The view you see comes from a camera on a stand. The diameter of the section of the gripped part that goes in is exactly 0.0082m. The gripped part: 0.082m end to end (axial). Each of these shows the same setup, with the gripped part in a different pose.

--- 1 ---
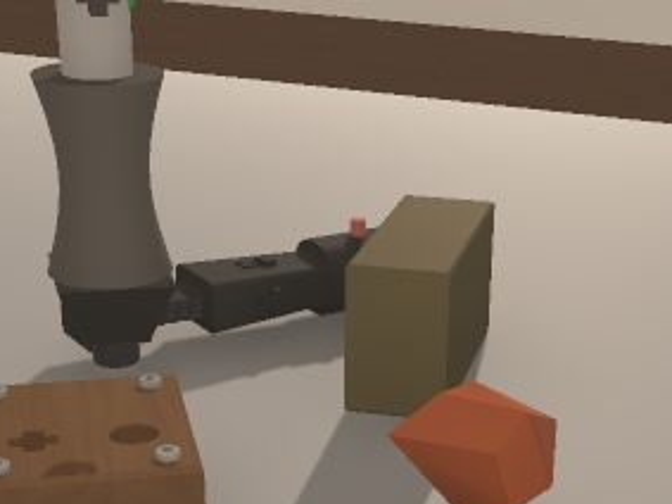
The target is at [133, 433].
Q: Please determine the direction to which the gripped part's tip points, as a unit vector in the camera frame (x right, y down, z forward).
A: [-0.02, 0.88, 0.48]

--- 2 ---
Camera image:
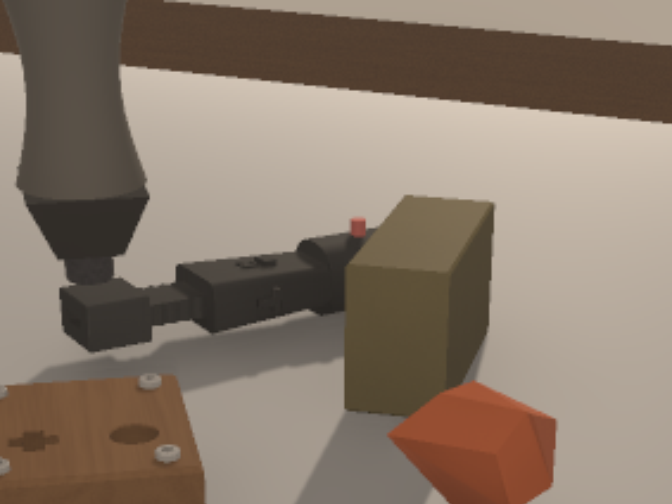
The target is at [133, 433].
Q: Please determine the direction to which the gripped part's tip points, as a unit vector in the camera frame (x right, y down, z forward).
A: [-0.01, 0.87, 0.50]

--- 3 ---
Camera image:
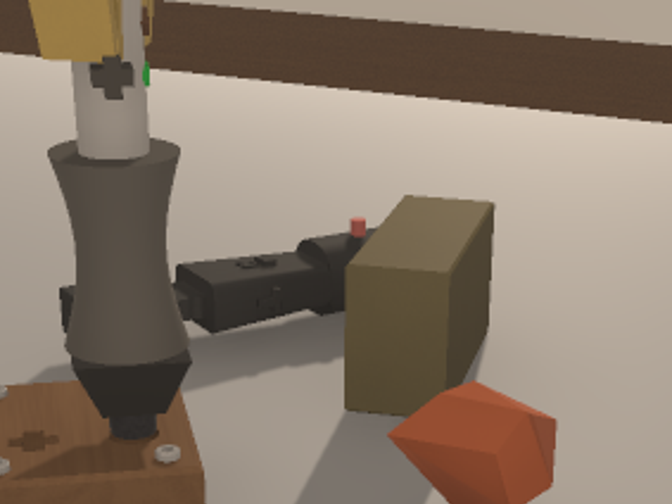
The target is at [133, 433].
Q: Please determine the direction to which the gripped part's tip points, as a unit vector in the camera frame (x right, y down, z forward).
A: [-0.02, 0.88, 0.48]

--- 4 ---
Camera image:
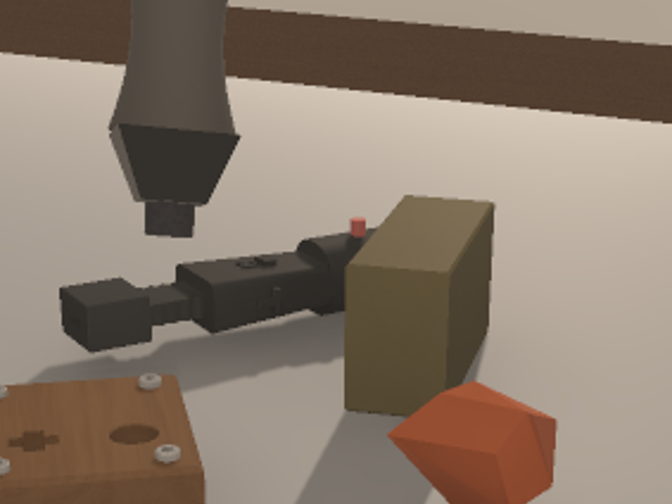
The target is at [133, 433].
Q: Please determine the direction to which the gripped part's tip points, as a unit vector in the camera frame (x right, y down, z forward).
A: [-0.07, 0.98, 0.18]
